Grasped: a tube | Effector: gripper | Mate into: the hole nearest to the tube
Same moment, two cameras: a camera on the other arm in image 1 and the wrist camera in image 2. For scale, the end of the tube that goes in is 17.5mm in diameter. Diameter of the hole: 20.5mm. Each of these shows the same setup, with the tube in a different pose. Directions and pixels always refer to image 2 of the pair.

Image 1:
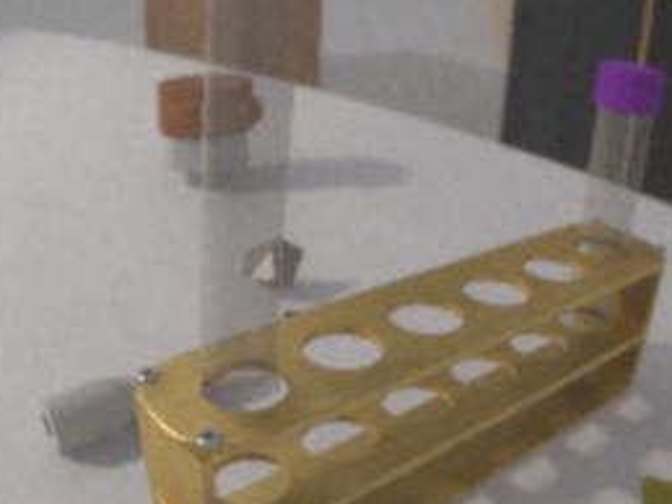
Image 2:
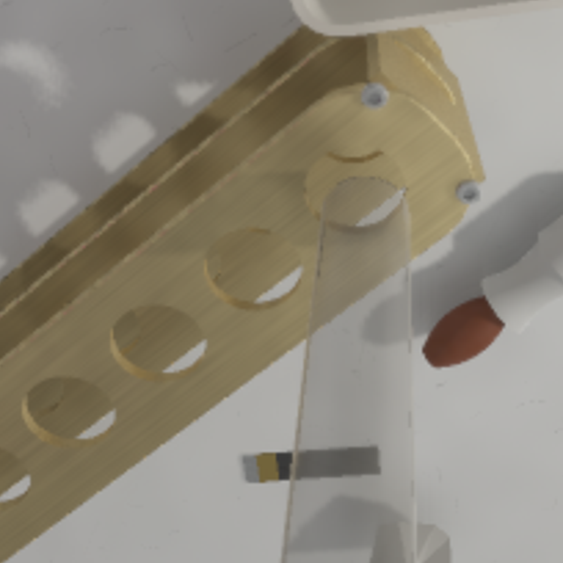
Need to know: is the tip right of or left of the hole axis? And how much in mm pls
1.9 mm right
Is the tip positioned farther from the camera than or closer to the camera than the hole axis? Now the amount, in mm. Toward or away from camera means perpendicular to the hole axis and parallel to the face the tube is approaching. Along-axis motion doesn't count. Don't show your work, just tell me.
3.8 mm farther
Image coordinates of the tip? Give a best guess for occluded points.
(365, 209)

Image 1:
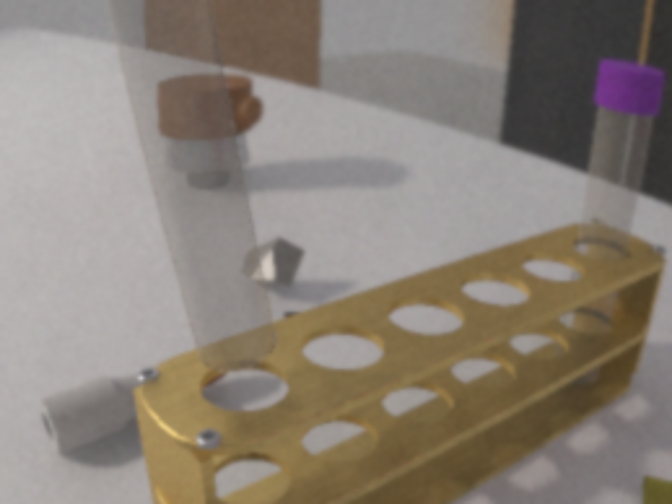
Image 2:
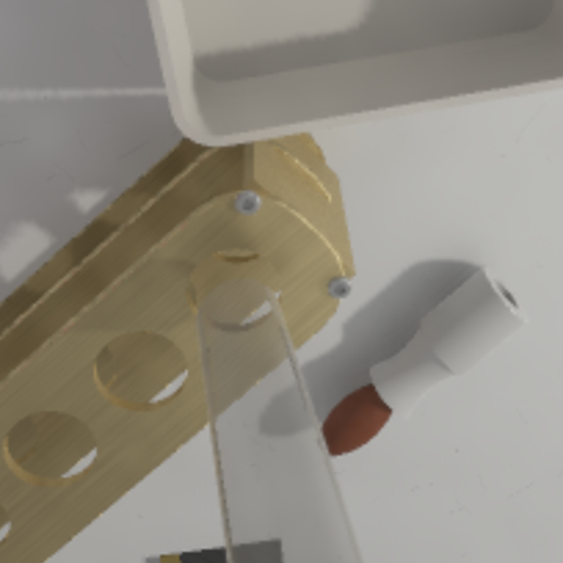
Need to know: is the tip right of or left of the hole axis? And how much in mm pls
1.0 mm right
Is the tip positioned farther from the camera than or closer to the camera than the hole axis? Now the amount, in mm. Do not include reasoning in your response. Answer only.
0.2 mm closer
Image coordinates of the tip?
(238, 316)

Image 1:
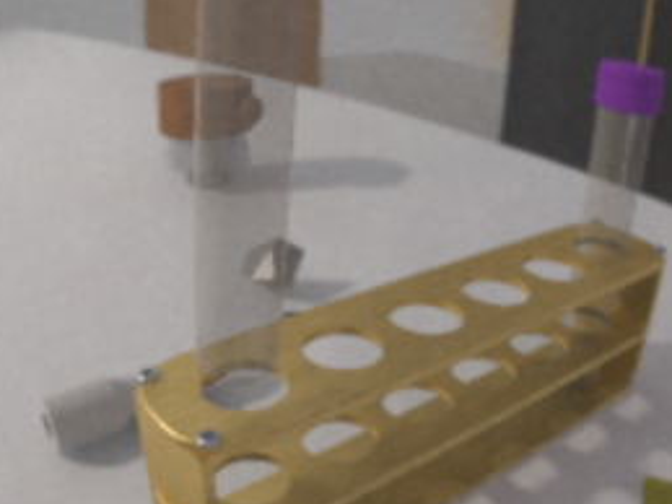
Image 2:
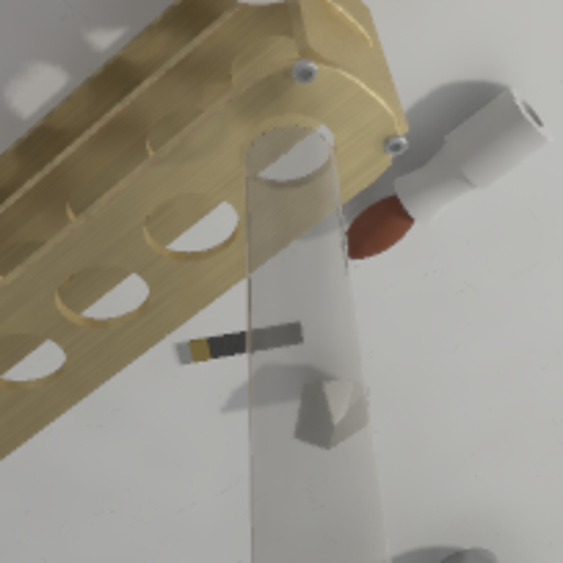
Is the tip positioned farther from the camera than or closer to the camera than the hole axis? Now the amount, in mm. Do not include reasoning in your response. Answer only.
9.0 mm closer
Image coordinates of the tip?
(289, 157)

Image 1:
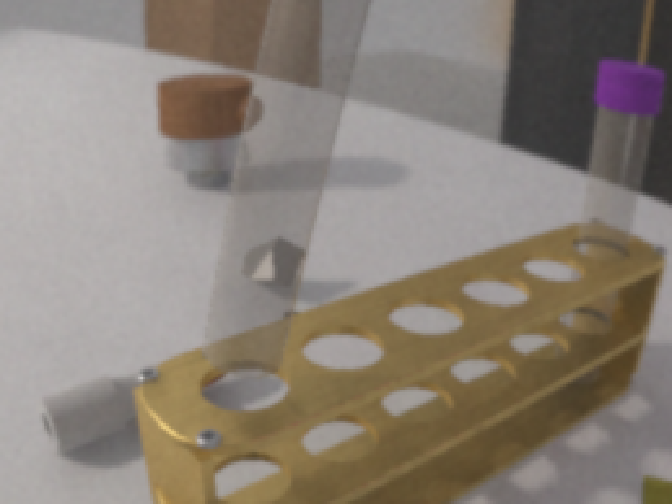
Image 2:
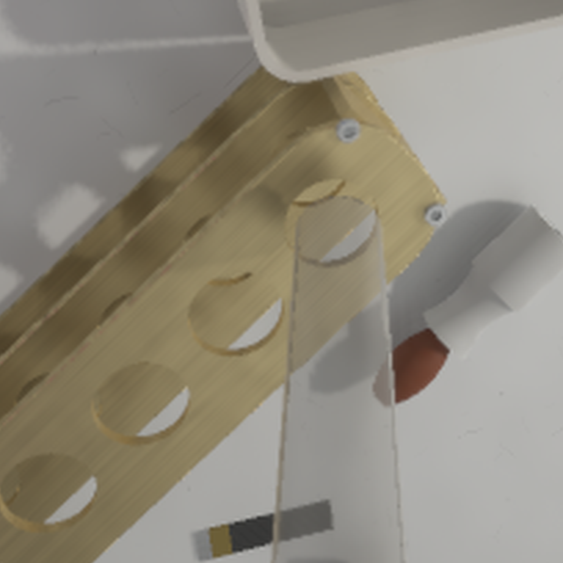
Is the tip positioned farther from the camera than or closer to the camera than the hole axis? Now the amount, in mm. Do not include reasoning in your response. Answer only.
3.3 mm closer
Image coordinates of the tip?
(338, 229)
